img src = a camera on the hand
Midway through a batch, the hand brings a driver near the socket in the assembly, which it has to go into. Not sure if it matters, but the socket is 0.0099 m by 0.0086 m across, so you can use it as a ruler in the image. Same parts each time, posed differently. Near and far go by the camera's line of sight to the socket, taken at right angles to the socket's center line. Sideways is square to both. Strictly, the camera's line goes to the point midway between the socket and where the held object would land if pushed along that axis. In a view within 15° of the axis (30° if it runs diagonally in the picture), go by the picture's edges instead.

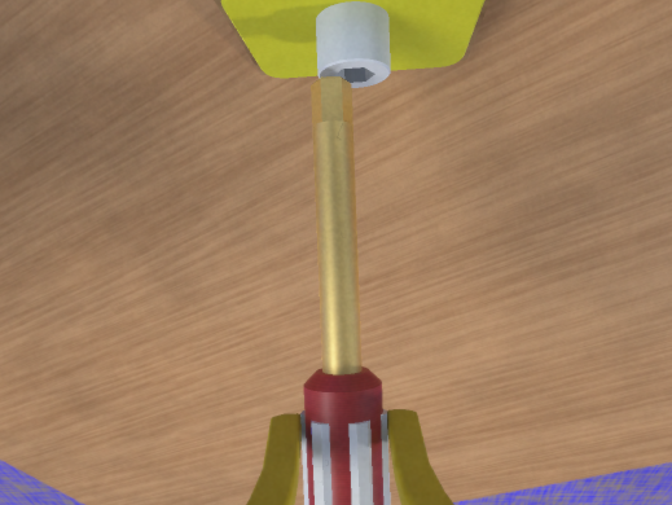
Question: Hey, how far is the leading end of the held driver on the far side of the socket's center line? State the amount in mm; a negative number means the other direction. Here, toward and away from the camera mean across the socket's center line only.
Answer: -1.4
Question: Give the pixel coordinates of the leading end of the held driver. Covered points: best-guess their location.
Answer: [331, 82]

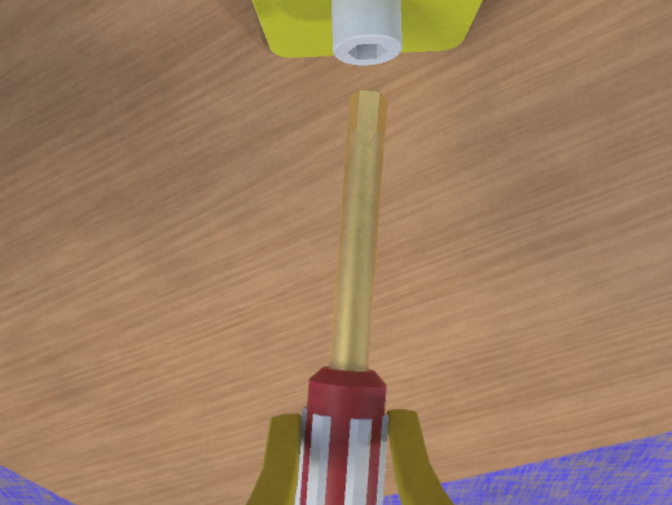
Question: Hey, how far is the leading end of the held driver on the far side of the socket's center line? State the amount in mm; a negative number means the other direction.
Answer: -0.1
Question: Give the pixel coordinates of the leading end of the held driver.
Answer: [368, 96]

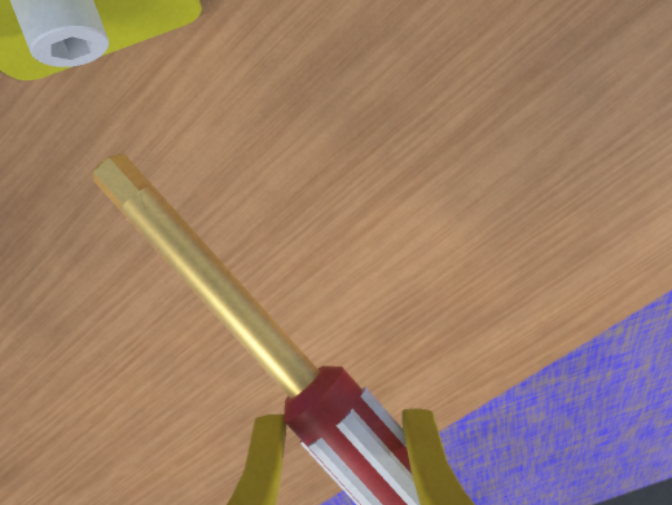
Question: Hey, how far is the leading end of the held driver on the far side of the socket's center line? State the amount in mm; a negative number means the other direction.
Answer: -4.0
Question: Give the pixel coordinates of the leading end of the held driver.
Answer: [107, 165]

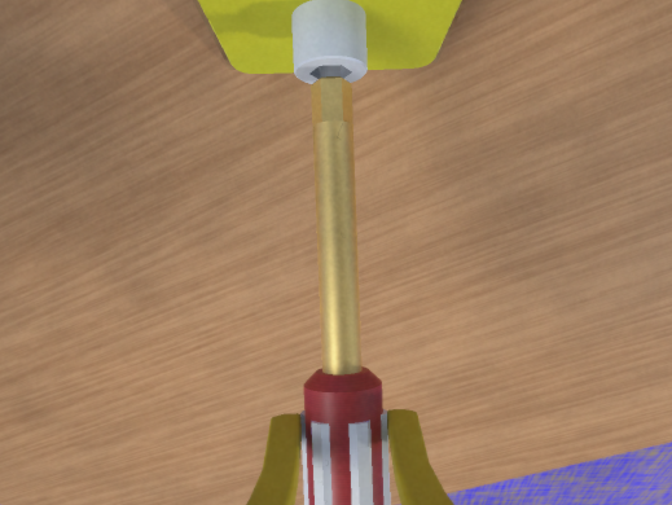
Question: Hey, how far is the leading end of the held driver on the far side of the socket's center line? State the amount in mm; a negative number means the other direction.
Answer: 0.0
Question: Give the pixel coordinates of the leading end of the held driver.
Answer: [331, 82]

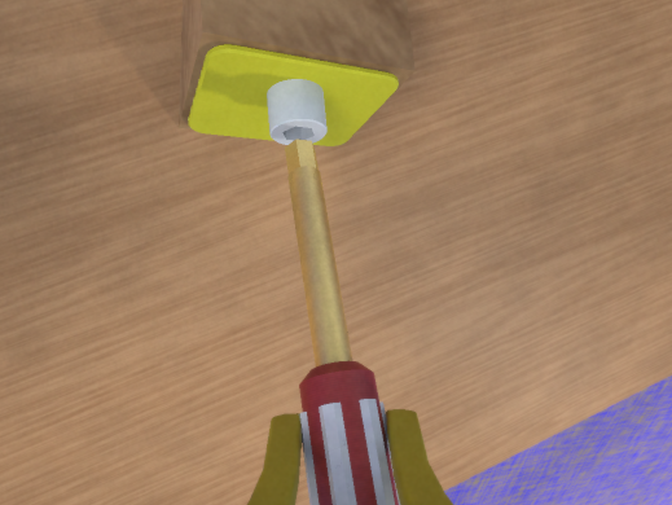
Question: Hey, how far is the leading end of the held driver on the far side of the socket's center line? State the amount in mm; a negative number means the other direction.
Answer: +0.1
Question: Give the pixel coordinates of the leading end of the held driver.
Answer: [299, 147]

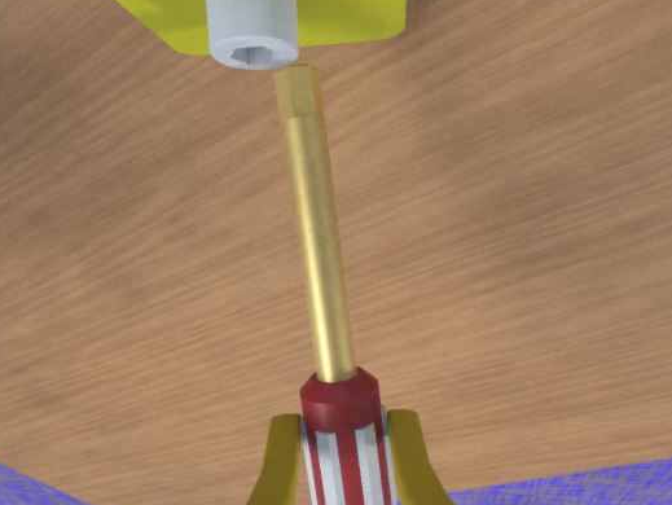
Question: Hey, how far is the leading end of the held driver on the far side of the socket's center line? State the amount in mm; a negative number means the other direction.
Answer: +5.7
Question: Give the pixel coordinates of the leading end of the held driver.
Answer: [295, 68]

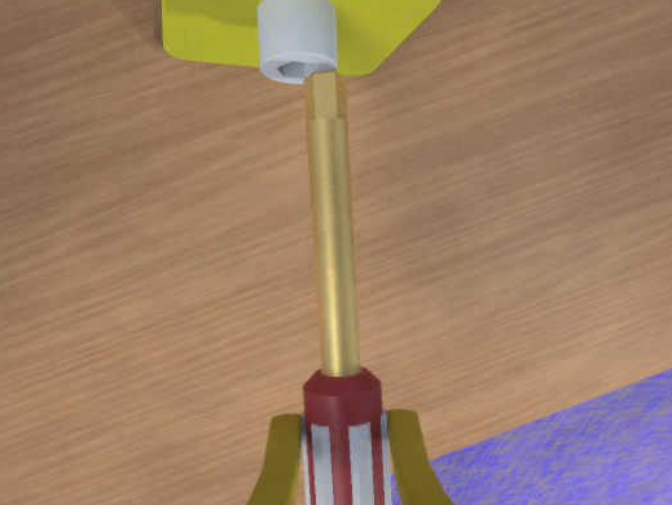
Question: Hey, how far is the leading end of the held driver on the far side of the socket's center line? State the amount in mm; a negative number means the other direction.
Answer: +1.4
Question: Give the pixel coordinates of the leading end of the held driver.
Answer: [324, 76]

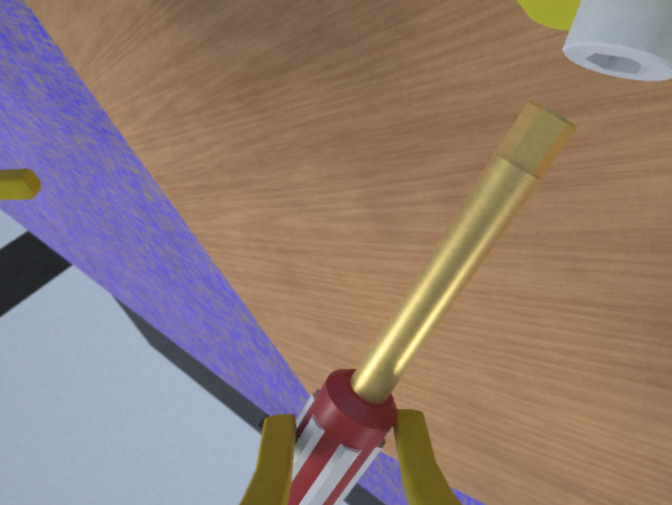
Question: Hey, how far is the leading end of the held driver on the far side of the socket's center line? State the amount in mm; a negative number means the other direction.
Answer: +4.2
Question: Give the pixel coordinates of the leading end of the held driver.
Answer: [553, 112]
